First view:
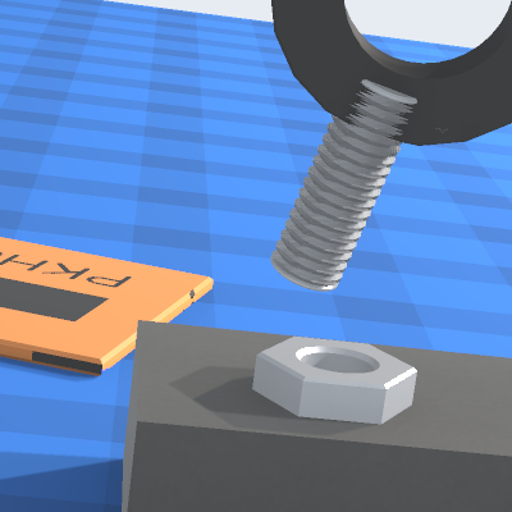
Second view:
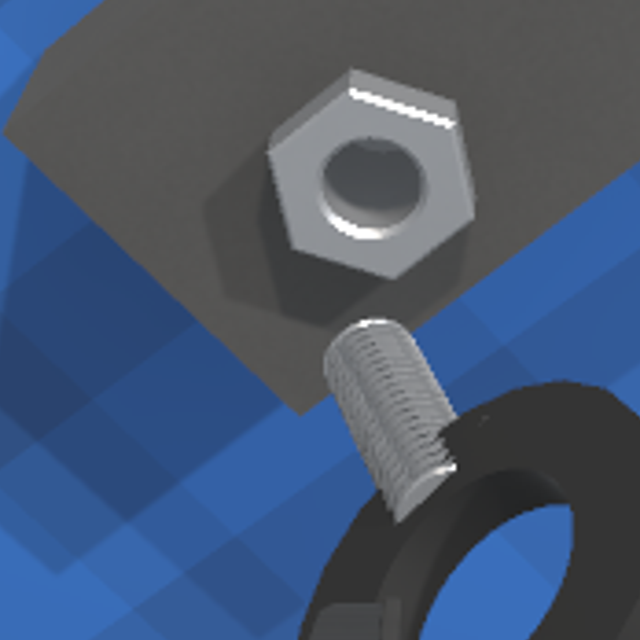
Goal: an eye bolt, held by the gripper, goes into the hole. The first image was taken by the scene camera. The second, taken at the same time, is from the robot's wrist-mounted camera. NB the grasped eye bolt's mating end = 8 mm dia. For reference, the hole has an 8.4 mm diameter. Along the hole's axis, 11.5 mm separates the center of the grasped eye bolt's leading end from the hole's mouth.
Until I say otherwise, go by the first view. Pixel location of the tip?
(303, 272)

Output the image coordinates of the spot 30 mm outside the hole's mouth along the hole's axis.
(375, 94)

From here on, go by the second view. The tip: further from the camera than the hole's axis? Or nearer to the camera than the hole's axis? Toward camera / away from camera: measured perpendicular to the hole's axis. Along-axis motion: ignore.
further

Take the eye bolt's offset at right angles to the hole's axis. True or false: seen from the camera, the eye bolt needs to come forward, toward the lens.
True

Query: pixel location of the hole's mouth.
(371, 188)

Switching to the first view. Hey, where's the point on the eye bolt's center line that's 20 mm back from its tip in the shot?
(377, 106)

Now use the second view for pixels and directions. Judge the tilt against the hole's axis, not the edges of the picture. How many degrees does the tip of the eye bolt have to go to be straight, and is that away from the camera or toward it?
3°, toward the camera

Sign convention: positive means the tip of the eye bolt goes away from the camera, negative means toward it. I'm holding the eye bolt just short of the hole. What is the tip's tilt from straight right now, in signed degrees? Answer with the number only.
3

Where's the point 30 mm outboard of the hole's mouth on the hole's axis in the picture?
(345, 375)

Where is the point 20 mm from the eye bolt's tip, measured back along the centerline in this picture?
(437, 492)

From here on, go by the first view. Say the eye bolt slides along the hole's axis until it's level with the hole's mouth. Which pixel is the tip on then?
(289, 375)

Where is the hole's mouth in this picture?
(337, 359)

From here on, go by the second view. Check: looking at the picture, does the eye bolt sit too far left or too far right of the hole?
Too far right

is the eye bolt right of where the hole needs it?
yes

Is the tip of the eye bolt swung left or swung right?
It's swung left.

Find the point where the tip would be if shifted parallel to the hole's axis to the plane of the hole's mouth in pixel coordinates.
(378, 290)

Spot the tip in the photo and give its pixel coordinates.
(369, 359)

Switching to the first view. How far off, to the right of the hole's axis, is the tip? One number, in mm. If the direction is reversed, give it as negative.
-5.0
